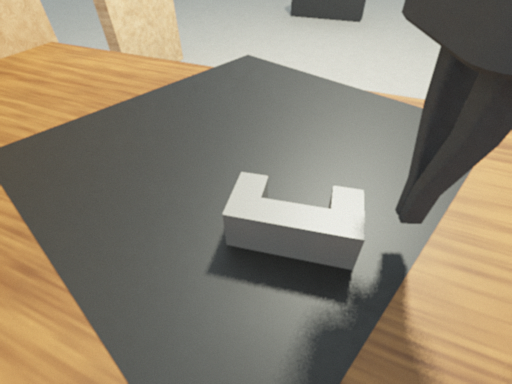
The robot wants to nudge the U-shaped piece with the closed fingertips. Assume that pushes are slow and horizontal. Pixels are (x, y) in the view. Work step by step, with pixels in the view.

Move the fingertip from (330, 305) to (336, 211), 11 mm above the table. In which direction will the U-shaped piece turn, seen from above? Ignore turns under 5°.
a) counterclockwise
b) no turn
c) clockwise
Center of mass: (292, 222)
Looking along the push, its line passes 27 mm right of the center of mass.
Pushing on the right turns it counterclockwise.
Answer: a
